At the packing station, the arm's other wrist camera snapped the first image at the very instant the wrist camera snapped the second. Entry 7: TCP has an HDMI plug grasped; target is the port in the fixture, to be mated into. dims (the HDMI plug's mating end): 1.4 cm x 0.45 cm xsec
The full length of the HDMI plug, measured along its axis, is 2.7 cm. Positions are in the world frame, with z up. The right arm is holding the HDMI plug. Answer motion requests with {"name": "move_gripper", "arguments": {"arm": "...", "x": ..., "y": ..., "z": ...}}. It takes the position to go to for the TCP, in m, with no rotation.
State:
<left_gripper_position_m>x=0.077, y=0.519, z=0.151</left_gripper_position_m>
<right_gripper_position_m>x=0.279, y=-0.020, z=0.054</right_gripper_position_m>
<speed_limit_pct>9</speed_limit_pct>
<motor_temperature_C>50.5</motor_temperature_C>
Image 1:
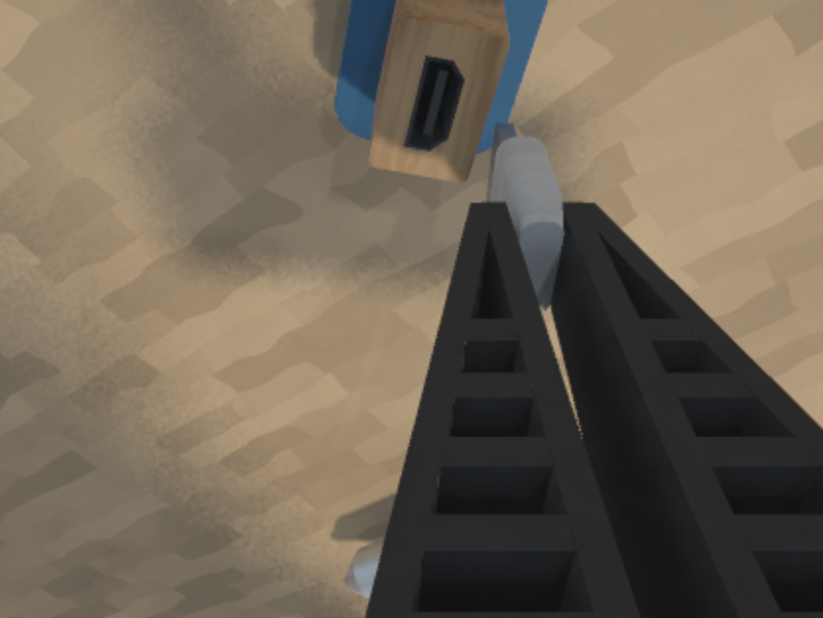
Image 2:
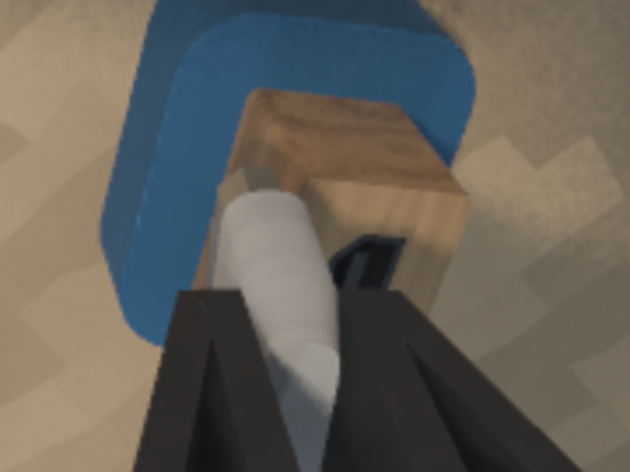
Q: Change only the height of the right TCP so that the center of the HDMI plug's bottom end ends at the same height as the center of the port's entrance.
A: {"name": "move_gripper", "arguments": {"arm": "right", "x": 0.279, "y": -0.020, "z": 0.053}}
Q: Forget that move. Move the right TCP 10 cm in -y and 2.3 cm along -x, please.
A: {"name": "move_gripper", "arguments": {"arm": "right", "x": 0.256, "y": -0.120, "z": 0.054}}
